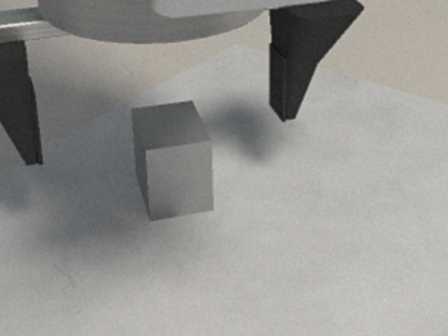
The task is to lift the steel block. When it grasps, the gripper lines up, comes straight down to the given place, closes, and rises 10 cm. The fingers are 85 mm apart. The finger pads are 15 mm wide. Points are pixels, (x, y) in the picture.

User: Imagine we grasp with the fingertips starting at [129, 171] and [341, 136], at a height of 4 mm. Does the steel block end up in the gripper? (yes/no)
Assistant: no
